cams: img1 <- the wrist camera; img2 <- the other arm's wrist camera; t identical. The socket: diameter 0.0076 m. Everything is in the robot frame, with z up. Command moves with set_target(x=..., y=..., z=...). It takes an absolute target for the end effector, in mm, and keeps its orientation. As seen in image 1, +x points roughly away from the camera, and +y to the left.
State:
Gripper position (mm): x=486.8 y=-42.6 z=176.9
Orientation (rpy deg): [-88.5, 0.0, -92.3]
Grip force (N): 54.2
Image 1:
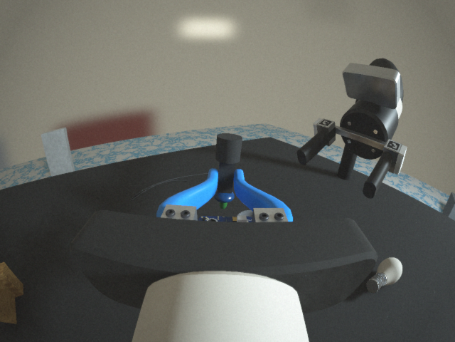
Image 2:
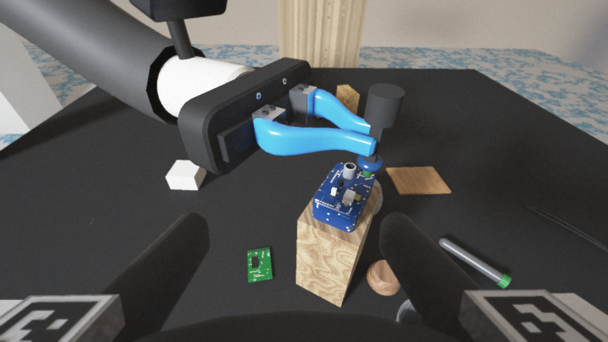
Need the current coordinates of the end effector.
x=486.8 y=-42.6 z=176.9
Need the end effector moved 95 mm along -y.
set_target(x=486.8, y=-137.6, z=176.9)
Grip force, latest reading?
54.2 N
